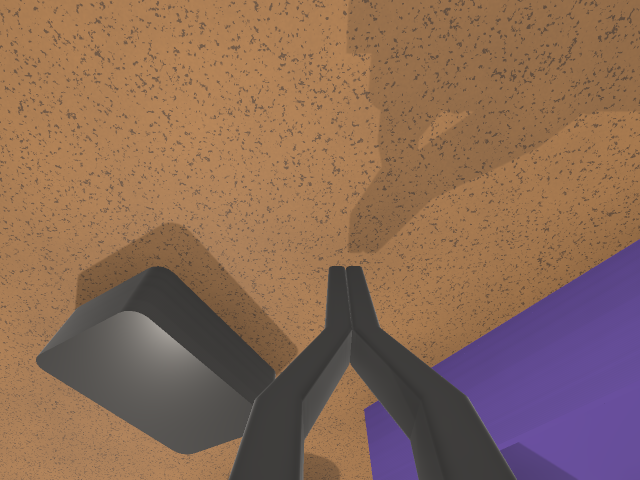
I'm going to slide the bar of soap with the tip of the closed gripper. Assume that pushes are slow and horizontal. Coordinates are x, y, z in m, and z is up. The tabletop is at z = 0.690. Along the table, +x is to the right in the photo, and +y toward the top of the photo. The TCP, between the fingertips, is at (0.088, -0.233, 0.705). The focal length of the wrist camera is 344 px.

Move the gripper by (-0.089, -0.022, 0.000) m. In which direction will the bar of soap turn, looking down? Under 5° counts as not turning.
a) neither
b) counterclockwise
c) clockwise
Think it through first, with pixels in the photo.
The push goes from (344, 286) to (106, 332).
In the photo, it goes mostly left.
The center of mass is at (173, 369). Projected to the push's height, it's at (171, 376).
The push's line passes above the center of mass.
Pushing left, above the center of mass, turns it counterclockwise.
Answer: b

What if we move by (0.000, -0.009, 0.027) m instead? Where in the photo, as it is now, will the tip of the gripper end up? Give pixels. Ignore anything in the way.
(349, 370)
